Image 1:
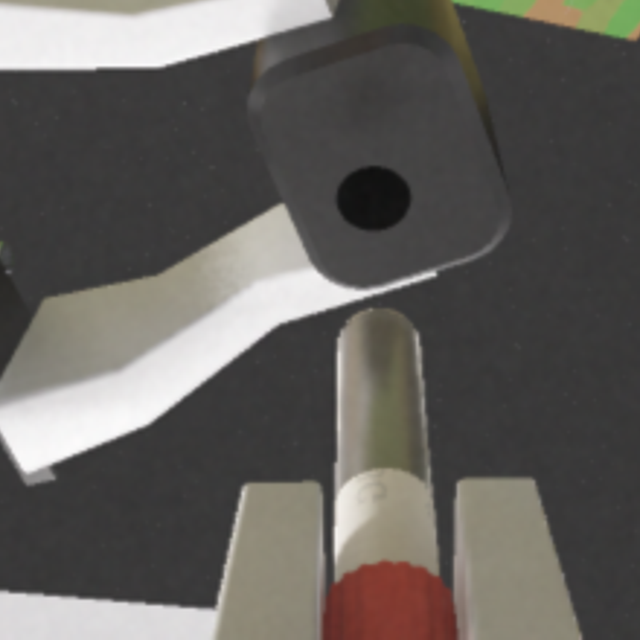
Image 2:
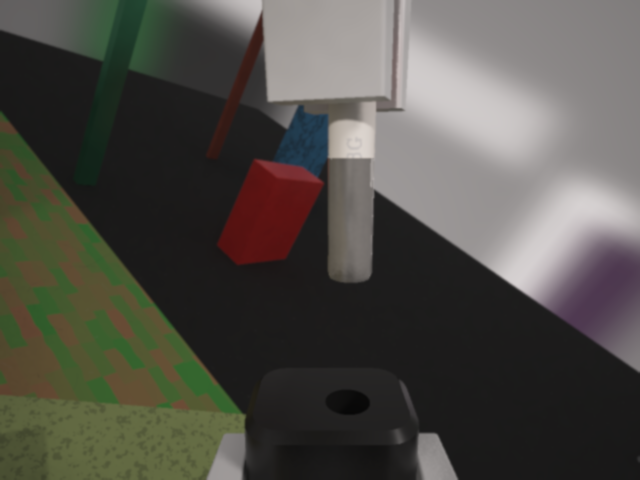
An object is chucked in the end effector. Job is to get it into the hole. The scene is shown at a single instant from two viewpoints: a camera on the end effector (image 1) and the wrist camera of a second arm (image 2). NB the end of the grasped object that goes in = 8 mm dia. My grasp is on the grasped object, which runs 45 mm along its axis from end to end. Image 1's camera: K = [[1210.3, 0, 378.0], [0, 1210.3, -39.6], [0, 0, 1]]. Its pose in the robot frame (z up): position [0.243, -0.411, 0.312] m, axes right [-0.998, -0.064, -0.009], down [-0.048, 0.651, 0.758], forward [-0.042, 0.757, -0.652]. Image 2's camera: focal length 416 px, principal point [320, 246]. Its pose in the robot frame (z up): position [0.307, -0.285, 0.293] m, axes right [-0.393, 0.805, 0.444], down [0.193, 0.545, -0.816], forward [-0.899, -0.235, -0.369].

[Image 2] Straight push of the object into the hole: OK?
Yes. It's lined up and straight, so push it straight in.
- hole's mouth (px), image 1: [373, 199]
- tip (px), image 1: [378, 338]
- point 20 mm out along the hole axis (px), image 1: [377, 301]
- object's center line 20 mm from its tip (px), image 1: [384, 491]
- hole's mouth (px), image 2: [347, 401]
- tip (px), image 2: [349, 276]
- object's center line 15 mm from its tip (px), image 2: [350, 196]
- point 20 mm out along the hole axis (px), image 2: [349, 306]
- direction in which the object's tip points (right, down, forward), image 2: [0.00, 0.98, 0.21]
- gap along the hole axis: 26 mm
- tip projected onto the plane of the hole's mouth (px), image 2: [347, 401]
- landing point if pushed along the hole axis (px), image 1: [373, 199]
